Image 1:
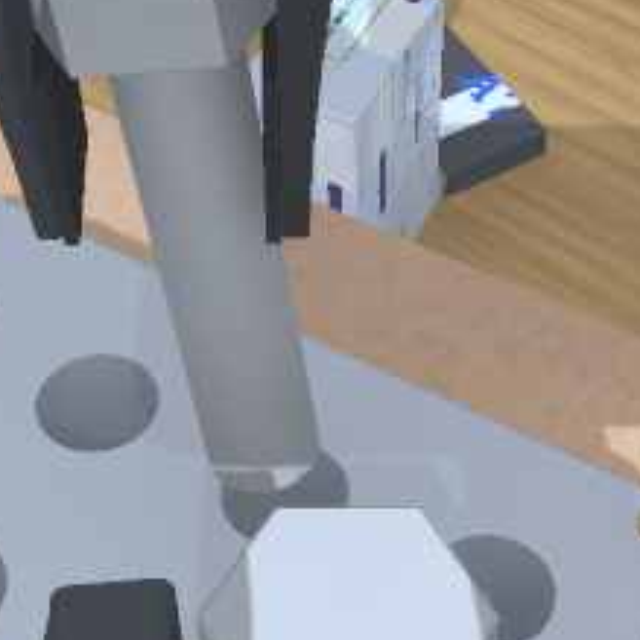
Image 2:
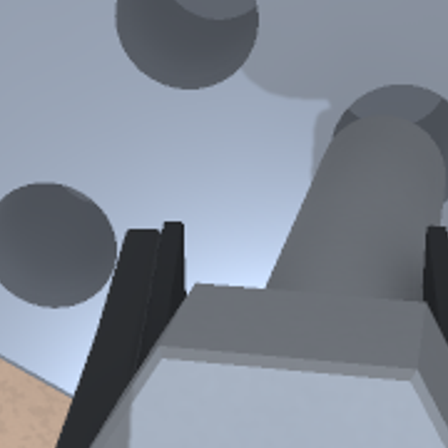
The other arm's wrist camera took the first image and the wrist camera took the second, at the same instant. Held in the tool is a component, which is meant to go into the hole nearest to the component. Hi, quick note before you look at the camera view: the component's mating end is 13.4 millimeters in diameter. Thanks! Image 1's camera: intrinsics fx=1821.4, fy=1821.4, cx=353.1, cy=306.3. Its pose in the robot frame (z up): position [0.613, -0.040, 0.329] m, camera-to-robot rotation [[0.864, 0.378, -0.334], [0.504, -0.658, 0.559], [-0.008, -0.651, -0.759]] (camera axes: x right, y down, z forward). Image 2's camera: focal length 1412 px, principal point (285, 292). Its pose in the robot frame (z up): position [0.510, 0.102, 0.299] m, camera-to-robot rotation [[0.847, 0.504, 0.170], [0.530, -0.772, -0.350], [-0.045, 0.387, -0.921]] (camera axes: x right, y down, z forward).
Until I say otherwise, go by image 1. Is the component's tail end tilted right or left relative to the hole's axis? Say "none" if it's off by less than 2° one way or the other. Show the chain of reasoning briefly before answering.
Leading end at (263, 447)
50 mm back along its center line: (192, 131)
If it were straight, that would be at (240, 142)
The difference has a component of 47.1 px left
At about 10.27 px/mm, that's 47.1 / 10.27 = 4.6 mm
Its tail end leans asin(4.6 / 50) = 5° that way, so its leading end points right
=> Left

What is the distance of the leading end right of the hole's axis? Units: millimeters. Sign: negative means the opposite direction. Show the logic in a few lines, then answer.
Leading end at (263, 447), hole at (284, 492)
Gap along the axis ≈ 9.3 mm
Pushed straight in, it lands at (267, 492)
Its miss has a component of 17.5 px left
Scale that way ≈ 8.21 px/mm
Offset = 17.5 / 8.21 = 2.1 mm
=> -2.1

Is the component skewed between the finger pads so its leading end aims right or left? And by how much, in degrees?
7° right

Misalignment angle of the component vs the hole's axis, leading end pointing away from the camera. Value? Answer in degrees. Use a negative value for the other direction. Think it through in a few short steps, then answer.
If it were straight, the component would be seen about 36° from end-on
It's seen about 39° from end-on
Its tail end leans 39 - 36 = 3° away from the camera, so its leading end points towards the camera
=> -3

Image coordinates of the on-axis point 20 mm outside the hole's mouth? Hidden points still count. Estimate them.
(278, 391)

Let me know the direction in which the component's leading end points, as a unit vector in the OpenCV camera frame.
[0.10, 0.67, 0.73]

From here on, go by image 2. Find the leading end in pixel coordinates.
(382, 176)

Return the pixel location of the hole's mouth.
(400, 152)

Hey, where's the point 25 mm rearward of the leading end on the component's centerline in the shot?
(362, 251)

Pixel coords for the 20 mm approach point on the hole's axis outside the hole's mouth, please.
(406, 212)

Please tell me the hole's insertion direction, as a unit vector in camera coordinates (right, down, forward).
[0.04, -0.39, 0.92]

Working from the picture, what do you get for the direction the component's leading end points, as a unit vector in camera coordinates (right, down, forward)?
[0.14, -0.35, 0.93]

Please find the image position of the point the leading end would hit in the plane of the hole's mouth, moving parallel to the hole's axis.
(381, 150)

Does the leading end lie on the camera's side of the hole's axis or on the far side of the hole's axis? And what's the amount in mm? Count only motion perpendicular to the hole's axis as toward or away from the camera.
0.4 mm to the camera's side

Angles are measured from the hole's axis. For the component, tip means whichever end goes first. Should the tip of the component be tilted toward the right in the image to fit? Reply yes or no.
no

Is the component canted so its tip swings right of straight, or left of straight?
Right

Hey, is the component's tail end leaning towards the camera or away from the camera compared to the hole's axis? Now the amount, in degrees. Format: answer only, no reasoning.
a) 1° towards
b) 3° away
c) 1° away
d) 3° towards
d

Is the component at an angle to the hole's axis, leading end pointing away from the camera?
Yes
